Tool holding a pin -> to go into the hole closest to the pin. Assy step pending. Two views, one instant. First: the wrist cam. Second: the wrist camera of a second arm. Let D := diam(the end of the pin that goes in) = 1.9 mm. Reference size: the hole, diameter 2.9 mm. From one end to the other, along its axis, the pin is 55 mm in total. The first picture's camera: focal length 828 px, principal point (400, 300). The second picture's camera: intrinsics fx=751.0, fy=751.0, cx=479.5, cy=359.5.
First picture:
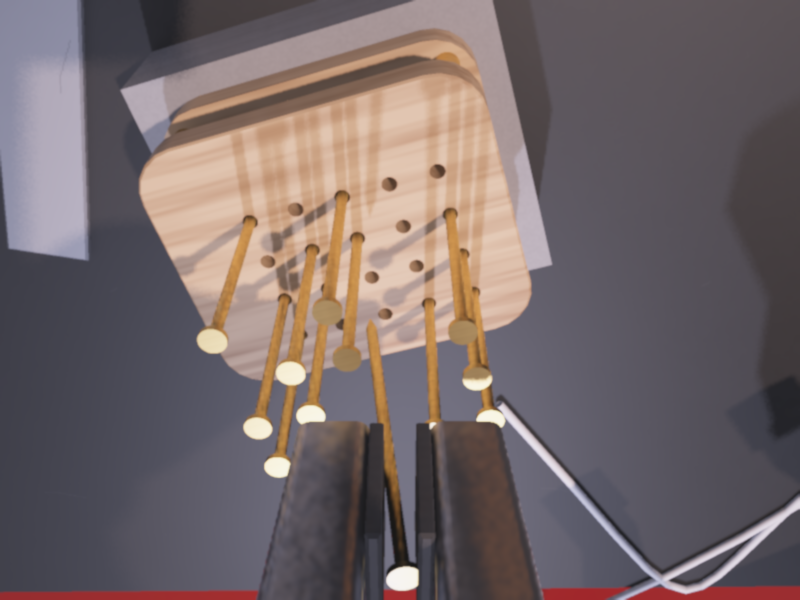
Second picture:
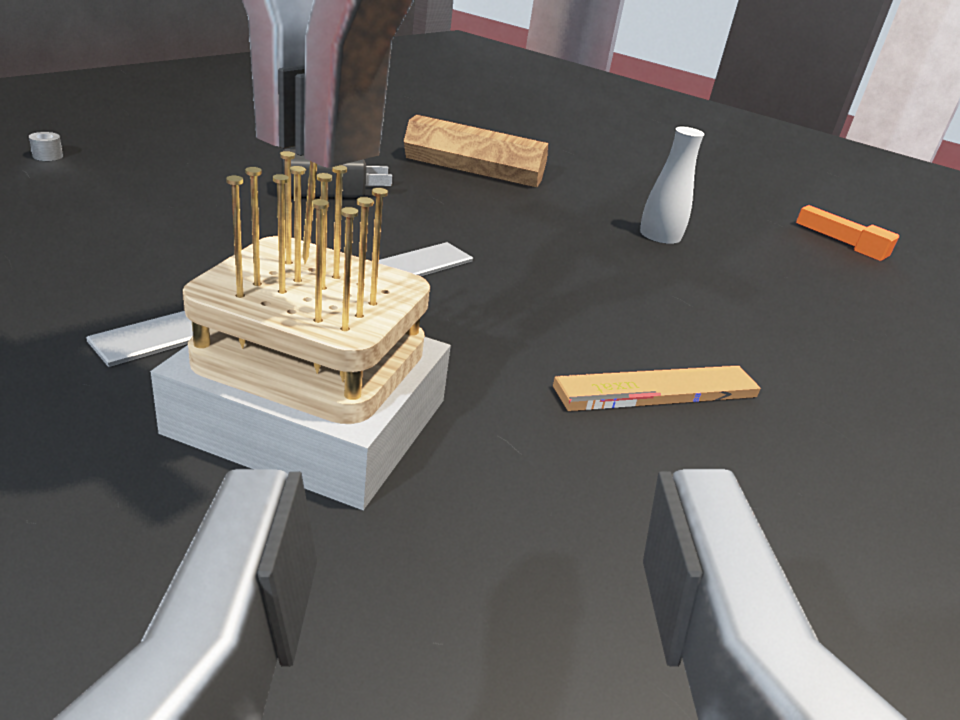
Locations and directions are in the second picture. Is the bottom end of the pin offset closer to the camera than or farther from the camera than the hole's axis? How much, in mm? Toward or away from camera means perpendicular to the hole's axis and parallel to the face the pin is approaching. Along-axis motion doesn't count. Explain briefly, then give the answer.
The second picture: tip at (304, 264), hole at (307, 299)
The first picture: tip at (370, 319), hole at (371, 277)
Let g be the gap along the axis, d the offset away from the second picture's camera, and s the offset to the right in the second picture
s ≈ -0.8 mm
In the second picture it looks 10.2 mm out along the axis: 0.87 g + 0.49 d = 10.2
In the first picture it looks 7.4 mm out along the axis: 0.53 g - 0.53 d - 0.66 s = 7.4
Solving: g = 12.2 mm, d = -0.8 mm
Answer: 0.8 mm closer
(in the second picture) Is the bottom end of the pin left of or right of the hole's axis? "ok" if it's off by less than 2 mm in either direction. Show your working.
Tip at (304, 264), hole at (307, 299)
Gap along the axis ≈ 12.2 mm
Pushed straight in, it lands at (304, 300)
Its miss has a component of 2.8 px left
Scale that way ≈ 3.41 px/mm
Offset = 2.8 / 3.41 = 0.8 mm
Answer: ok
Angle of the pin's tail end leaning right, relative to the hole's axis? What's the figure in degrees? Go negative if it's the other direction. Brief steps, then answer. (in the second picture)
Tip at (304, 264)
20 mm back along its center line: (310, 202)
If it were straight, that would be at (305, 199)
The difference has a component of 5.0 px right
At about 3.71 px/mm, that's 5.0 / 3.71 = 1.3 mm
Its tail end leans asin(1.3 / 20) = 4° that way, so its tip points left
Answer: +4
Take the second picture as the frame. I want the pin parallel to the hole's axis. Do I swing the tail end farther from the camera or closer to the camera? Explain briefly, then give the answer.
Tip at (304, 264)
20 mm back along its center line: (310, 202)
If it were straight, that would be at (305, 199)
The difference has a component of 2.3 px closer to the camera
At about 1.4 px/mm, that's 2.3 / 1.4 = 1.6 mm
Its tail end leans asin(1.6 / 20) = 5° that way, so its tip points farther from the camera
Answer: Farther
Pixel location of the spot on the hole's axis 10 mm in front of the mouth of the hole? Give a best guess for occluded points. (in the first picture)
(370, 307)
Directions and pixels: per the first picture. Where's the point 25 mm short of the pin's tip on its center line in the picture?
(382, 413)
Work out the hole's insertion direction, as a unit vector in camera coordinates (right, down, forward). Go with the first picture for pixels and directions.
[0.00, -0.55, 0.83]
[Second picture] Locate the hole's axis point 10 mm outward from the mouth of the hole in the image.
(307, 269)
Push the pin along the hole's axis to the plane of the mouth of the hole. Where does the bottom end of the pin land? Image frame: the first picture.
(372, 282)
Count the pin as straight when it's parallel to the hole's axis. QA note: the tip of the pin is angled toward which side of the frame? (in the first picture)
Left
